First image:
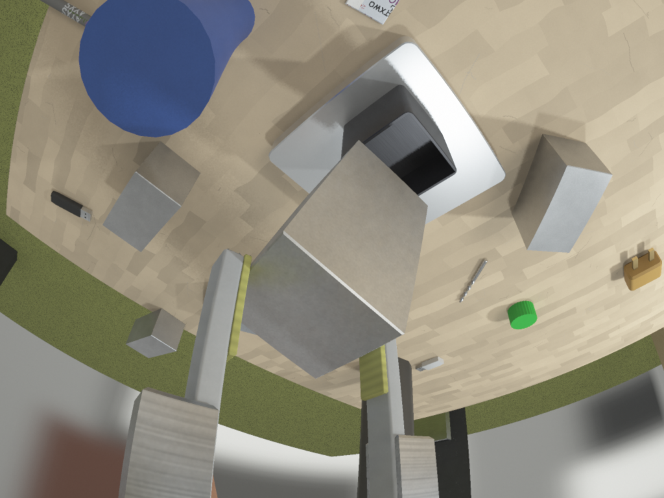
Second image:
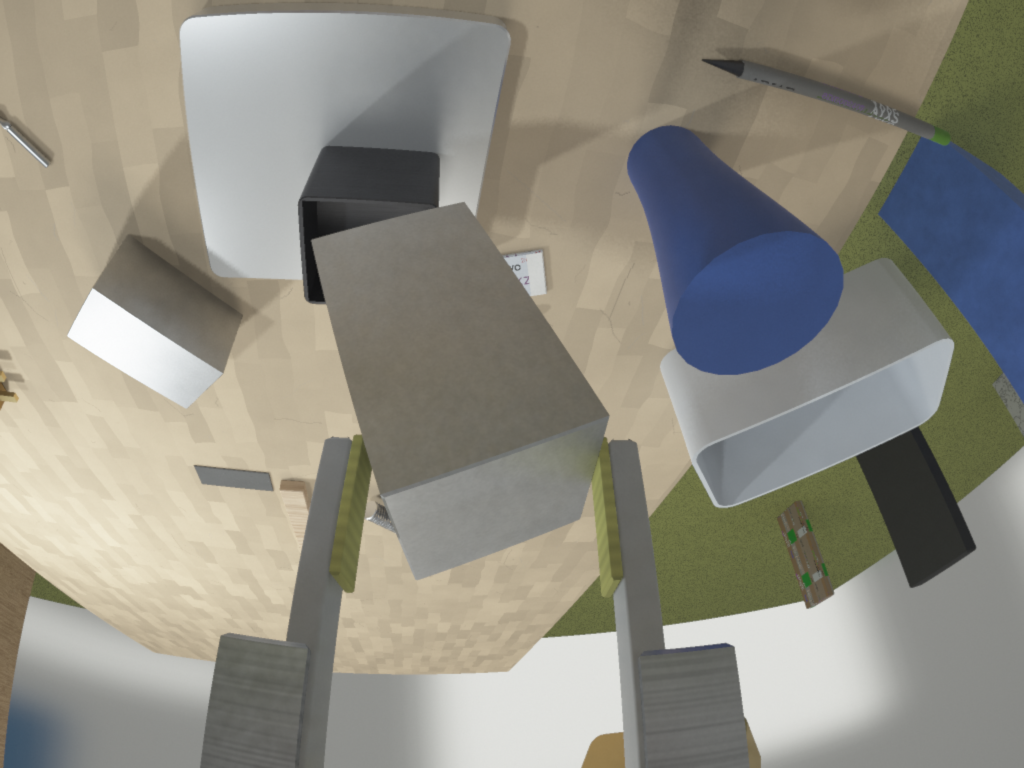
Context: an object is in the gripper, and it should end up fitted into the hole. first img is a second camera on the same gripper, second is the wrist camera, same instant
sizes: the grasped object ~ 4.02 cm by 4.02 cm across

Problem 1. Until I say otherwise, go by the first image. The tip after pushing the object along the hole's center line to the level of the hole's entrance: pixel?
(363, 166)
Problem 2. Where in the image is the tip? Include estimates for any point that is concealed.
(363, 201)
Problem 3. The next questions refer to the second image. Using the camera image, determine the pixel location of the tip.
(397, 279)
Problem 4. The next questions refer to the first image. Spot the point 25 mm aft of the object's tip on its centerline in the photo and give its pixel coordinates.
(349, 229)
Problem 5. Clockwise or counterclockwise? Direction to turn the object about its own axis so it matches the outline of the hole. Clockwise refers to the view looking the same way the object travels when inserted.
Clockwise
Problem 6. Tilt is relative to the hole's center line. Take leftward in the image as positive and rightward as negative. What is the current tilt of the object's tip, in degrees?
-12°
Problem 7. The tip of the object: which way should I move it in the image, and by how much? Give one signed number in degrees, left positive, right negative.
12°
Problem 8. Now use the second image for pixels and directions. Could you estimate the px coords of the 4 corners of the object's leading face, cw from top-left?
(313, 240), (462, 202), (467, 312), (343, 348)
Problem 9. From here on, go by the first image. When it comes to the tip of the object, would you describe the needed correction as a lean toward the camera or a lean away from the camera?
Toward
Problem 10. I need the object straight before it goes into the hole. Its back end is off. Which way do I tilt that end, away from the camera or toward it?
Away from the camera.
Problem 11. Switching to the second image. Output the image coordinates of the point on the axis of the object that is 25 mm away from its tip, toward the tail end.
(423, 338)
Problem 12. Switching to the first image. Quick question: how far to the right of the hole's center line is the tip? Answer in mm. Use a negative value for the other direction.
-19
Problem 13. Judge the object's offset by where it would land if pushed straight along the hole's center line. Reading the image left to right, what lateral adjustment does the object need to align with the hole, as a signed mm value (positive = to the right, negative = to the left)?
+19 mm
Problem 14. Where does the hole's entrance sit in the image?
(400, 165)
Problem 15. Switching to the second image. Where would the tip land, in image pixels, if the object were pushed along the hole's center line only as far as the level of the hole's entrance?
(403, 222)
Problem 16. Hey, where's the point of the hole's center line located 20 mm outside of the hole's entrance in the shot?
(359, 295)
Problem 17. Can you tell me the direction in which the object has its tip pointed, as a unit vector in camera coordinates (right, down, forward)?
[-0.39, -0.72, 0.58]
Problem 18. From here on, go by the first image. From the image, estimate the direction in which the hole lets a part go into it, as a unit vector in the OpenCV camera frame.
[0.07, -0.73, 0.68]
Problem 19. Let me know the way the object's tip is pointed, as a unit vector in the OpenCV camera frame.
[0.31, -0.55, 0.78]
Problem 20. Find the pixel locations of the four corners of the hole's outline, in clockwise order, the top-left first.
(342, 161), (409, 113), (455, 171), (392, 210)
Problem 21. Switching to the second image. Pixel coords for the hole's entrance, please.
(366, 257)
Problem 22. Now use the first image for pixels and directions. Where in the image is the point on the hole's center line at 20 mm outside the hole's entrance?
(403, 189)
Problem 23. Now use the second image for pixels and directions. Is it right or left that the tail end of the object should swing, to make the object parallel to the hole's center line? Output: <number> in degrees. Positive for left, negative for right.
17
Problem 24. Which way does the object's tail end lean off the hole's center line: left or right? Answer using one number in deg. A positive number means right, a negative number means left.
17
